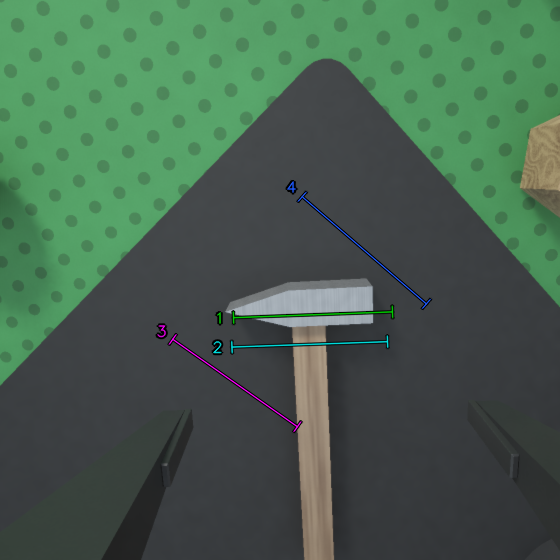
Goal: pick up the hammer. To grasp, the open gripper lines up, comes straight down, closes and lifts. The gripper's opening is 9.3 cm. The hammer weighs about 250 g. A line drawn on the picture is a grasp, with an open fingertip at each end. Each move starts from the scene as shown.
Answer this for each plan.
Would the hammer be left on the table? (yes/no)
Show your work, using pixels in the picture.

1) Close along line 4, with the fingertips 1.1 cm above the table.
Open fingertips: [302, 196] and [426, 303]
Way in: clear.
Between the pads: nothing. They close 0.8 cm to the side of it.
Answer: yes

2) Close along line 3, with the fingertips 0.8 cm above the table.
Open fingertips: [172, 339] and [297, 426]
Way in: a finger hits the hammer at [297, 437].
Answer: yes
